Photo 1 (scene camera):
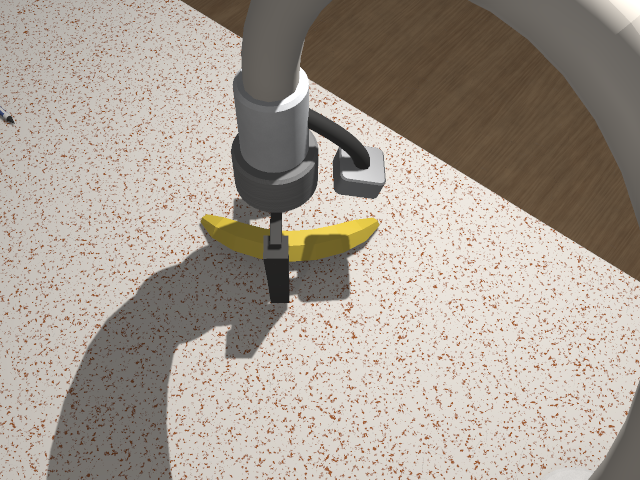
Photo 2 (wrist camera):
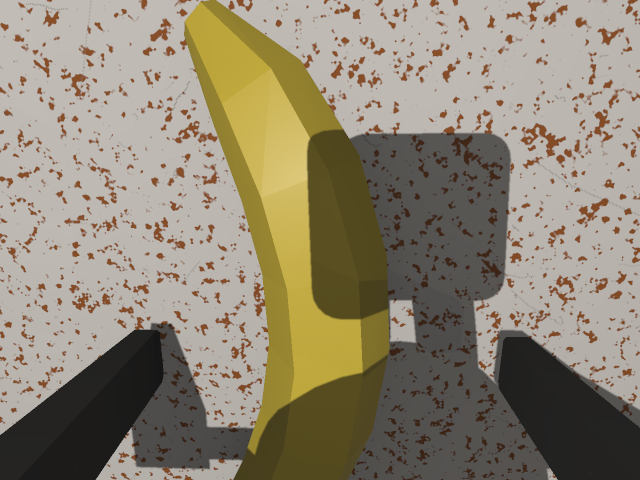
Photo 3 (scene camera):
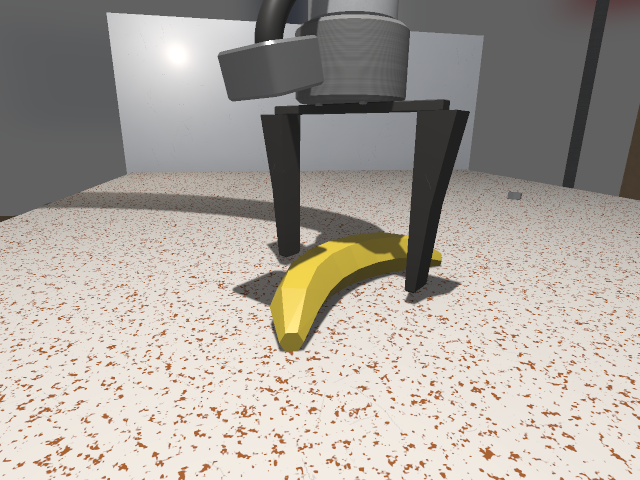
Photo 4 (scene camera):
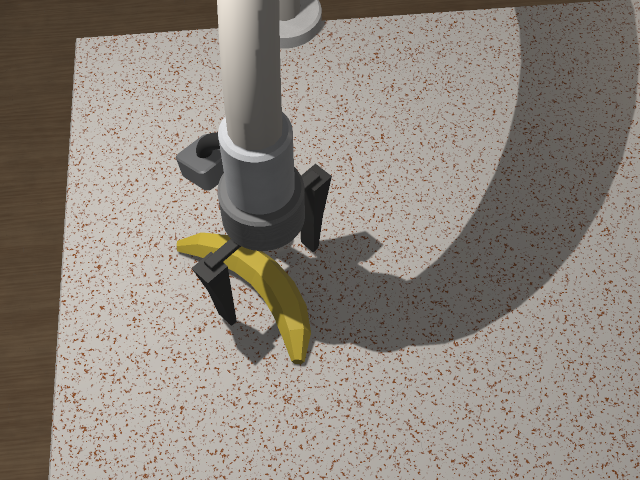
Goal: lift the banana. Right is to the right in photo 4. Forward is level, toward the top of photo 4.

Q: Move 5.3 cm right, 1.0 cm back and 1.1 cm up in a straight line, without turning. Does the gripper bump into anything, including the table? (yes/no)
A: yes
